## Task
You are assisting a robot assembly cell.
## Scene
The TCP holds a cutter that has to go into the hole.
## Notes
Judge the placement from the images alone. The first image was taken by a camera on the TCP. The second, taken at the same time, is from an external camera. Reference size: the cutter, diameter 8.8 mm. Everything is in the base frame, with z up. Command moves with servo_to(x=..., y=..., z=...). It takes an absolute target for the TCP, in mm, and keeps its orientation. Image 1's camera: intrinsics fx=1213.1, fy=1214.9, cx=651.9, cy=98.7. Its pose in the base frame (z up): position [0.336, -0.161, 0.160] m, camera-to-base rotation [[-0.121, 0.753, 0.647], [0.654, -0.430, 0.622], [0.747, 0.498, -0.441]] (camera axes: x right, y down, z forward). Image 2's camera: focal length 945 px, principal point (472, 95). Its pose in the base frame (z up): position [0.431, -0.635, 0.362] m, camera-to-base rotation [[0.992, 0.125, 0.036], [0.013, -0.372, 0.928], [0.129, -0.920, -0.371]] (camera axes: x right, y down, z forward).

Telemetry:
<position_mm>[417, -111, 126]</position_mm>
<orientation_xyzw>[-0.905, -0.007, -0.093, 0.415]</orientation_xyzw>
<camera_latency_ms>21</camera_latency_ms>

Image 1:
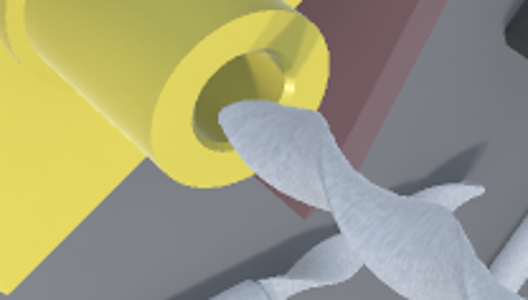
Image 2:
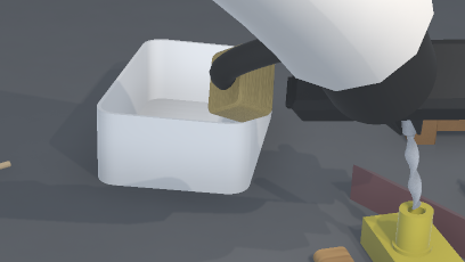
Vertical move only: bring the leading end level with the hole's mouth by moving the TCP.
servo_to(x=417, y=-111, z=123)
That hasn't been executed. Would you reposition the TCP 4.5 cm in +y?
servo_to(x=417, y=-66, z=126)
